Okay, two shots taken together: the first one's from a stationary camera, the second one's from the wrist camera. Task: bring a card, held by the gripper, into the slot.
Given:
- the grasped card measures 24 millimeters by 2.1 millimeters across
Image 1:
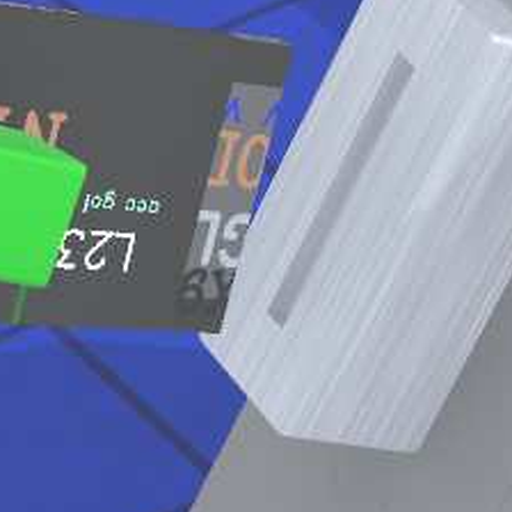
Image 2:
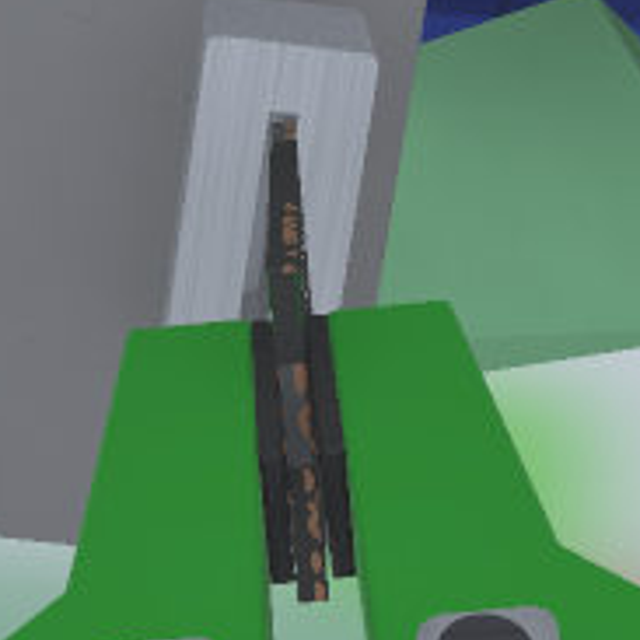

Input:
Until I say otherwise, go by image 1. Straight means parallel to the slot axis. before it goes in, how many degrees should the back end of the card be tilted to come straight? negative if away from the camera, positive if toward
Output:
-2.0°
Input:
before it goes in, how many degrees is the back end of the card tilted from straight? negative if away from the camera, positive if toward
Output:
+2.0°
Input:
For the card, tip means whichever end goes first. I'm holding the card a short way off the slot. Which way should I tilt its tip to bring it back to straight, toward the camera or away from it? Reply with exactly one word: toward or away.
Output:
toward
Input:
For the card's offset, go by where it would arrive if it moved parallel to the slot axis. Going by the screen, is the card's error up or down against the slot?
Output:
The error is down on the screen.
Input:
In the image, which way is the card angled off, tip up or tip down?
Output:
Tip up
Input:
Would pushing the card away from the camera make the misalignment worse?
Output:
Yes
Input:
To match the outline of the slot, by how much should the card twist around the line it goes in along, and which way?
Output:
Clockwise, 13.2°.
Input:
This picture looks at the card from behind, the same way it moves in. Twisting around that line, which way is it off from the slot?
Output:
Counterclockwise.
